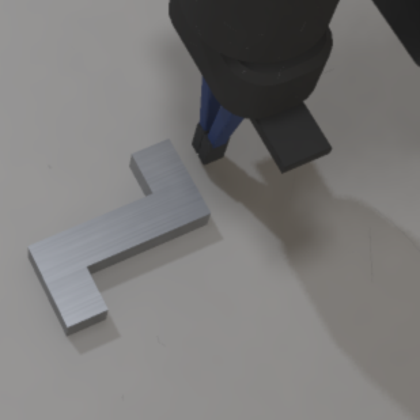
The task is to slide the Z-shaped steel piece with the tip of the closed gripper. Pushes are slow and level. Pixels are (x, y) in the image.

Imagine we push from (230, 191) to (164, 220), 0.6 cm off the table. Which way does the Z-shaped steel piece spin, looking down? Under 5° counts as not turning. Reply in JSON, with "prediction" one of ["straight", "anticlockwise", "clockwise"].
{"prediction": "straight"}

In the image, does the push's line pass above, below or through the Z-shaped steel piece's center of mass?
Through it

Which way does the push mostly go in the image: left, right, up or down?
left
